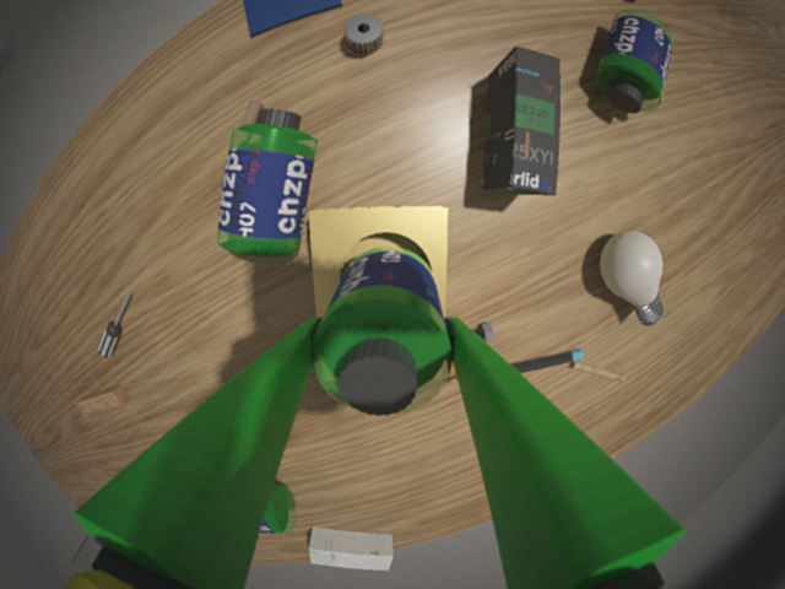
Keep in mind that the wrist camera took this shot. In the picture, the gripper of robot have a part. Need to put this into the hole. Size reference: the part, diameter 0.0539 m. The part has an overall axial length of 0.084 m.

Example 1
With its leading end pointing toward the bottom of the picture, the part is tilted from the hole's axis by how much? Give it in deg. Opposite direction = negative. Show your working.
Leading end at (388, 291)
50 mm back along its center line: (383, 337)
If it were straight, that would be at (390, 324)
The difference has a component of 12.6 px toward the bottom of the picture
At about 2.16 px/mm, that's 12.6 / 2.16 = 5.8 mm
Its back end leans asin(5.8 / 50) = 7° that way, so its leading end points toward the top of the picture
=> -7

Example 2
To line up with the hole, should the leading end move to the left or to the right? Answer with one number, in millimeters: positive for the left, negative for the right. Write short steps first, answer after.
Leading end at (388, 291), hole at (386, 278)
Gap along the axis ≈ 11.8 mm
Pushed straight in, it lands at (388, 285)
Its miss has a component of 2.4 px to the right
Scale that way ≈ 1.66 px/mm
Offset = 2.4 / 1.66 = 1.4 mm
=> 1.4

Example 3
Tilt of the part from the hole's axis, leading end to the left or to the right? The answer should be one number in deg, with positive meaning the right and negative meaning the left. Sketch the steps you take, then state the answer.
Leading end at (388, 291)
50 mm back along its center line: (383, 337)
If it were straight, that would be at (390, 324)
The difference has a component of 7.2 px to the left
At about 2.36 px/mm, that's 7.2 / 2.36 = 3.1 mm
Its back end leans asin(3.1 / 50) = 4° that way, so its leading end points to the right
=> 4

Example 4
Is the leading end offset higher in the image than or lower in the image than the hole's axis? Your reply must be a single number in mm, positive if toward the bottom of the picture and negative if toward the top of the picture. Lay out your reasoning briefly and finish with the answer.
Leading end at (388, 291), hole at (386, 278)
Gap along the axis ≈ 11.8 mm
Pushed straight in, it lands at (388, 285)
Its miss has a component of 7.2 px toward the bottom of the picture
Scale that way ≈ 1.61 px/mm
Offset = 7.2 / 1.61 = 4.5 mm
=> 4.5

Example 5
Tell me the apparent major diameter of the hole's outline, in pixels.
93 px

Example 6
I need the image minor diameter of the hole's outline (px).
89 px

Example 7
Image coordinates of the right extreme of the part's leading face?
(432, 292)

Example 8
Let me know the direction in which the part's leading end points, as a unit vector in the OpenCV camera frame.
[0.04, -0.40, 0.92]

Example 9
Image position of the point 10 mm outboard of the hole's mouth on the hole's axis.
(386, 282)

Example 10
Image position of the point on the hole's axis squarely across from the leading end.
(386, 283)
